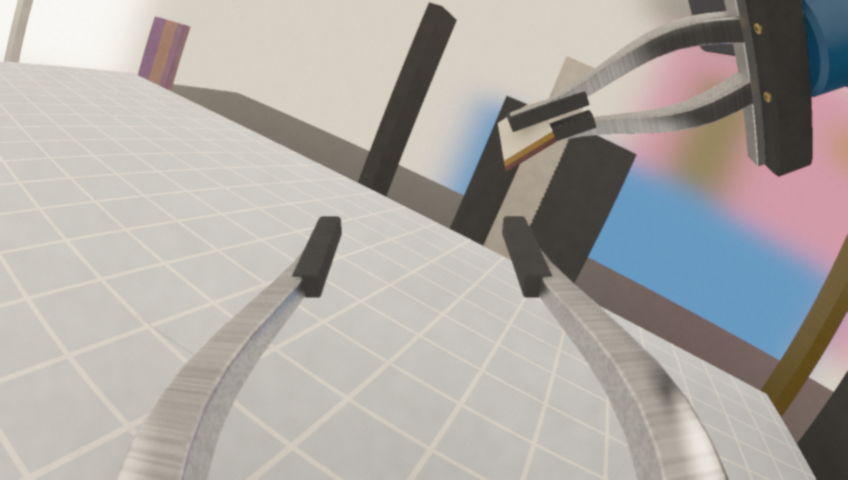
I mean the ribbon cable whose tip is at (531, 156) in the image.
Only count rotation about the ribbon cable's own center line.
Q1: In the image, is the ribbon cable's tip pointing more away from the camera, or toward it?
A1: Toward
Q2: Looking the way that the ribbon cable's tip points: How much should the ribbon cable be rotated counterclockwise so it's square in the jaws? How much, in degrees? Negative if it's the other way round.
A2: 12.8
